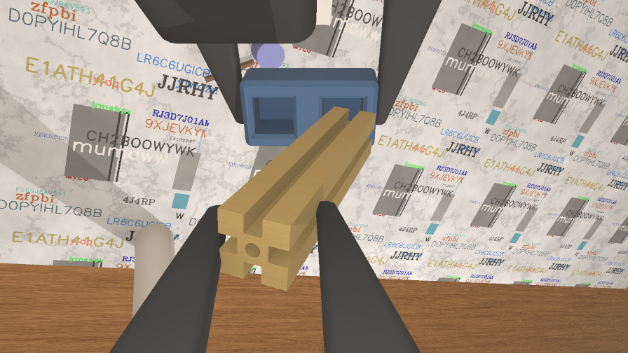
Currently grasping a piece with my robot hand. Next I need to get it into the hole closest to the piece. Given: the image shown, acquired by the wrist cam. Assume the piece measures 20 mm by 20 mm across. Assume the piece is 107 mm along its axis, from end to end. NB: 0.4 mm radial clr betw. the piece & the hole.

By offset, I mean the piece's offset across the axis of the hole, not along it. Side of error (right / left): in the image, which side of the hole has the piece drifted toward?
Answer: Right

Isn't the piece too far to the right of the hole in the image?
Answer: Yes

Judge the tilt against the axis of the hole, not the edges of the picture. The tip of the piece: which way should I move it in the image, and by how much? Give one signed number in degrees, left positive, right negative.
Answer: 15°

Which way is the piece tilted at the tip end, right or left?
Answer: Right

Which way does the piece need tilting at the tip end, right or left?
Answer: Left

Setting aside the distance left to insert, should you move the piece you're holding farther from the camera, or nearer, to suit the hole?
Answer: Farther

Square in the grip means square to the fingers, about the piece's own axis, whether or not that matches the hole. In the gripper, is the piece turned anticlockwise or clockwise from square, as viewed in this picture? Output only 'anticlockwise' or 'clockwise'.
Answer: clockwise

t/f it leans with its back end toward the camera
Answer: true

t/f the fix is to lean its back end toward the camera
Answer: false

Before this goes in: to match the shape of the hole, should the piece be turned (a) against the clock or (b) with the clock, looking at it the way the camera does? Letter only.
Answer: a

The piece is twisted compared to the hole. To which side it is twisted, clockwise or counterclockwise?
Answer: Clockwise

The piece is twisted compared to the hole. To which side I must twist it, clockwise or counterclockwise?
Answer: Counterclockwise
